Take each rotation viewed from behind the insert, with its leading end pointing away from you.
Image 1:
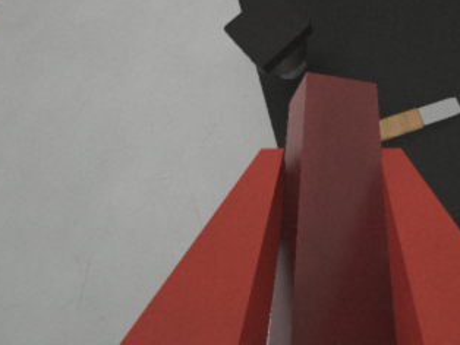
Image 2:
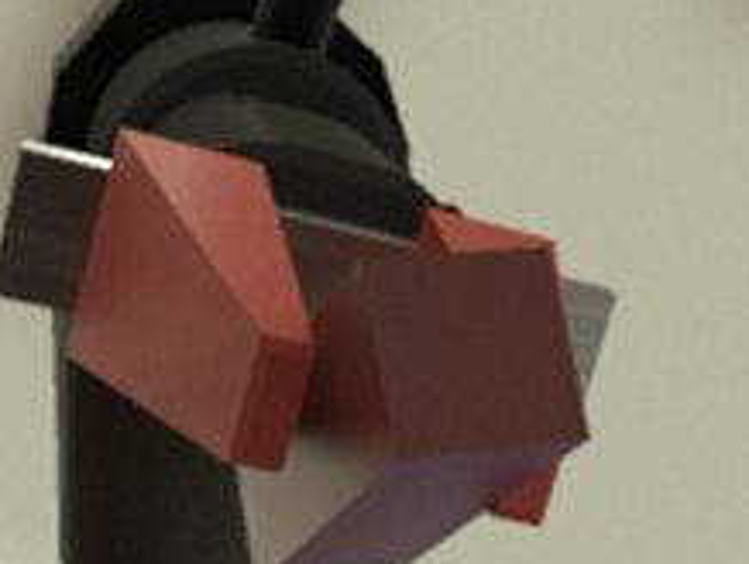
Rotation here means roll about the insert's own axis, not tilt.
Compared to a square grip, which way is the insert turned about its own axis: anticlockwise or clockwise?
clockwise
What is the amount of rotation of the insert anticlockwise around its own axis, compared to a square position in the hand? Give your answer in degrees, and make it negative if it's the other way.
-18
